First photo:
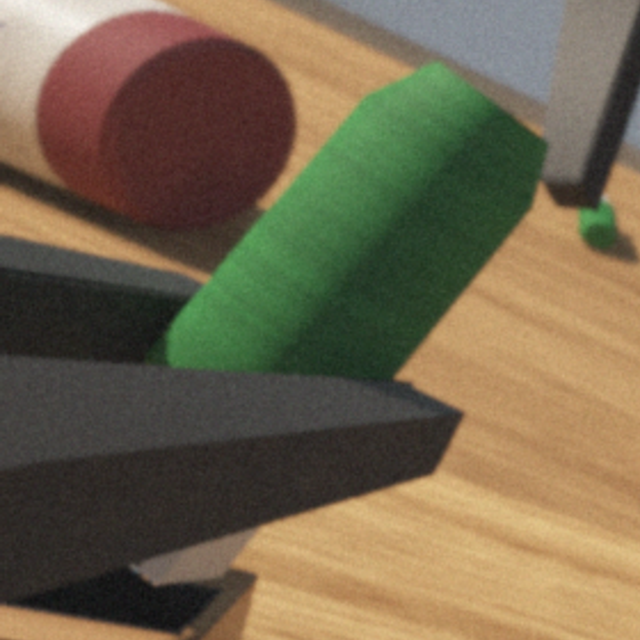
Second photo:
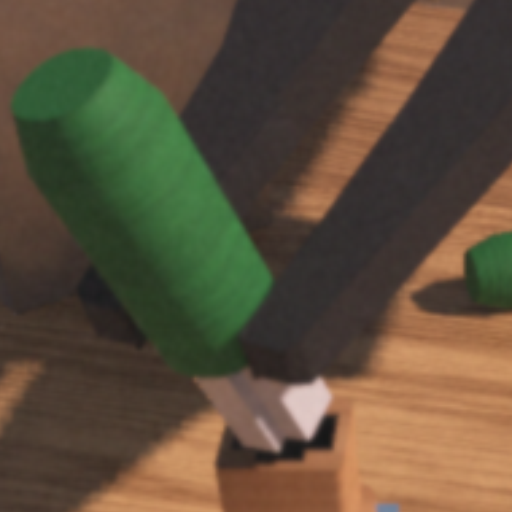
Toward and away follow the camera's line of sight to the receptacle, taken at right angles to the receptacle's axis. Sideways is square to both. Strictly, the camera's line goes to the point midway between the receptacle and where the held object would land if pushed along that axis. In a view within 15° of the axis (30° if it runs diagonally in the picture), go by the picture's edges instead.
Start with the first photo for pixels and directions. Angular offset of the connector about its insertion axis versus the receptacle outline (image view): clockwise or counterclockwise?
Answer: clockwise
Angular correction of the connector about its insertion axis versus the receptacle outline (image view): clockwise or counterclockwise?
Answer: counterclockwise
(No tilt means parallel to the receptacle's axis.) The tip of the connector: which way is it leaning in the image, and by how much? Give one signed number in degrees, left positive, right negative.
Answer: 20.3°
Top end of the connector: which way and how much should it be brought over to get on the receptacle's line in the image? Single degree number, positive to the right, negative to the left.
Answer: -20.3°
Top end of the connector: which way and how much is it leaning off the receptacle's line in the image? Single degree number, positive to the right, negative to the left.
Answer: 20.3°
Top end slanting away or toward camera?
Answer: away
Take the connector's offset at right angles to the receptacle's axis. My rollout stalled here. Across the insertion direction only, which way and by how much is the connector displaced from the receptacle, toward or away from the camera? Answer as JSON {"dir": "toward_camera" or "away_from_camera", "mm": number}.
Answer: {"dir": "away_from_camera", "mm": 1.8}
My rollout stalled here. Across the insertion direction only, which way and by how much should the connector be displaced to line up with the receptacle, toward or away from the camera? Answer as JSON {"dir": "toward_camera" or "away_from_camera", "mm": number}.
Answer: {"dir": "toward_camera", "mm": 1.8}
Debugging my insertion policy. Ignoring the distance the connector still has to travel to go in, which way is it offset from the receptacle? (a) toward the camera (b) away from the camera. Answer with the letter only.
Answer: b
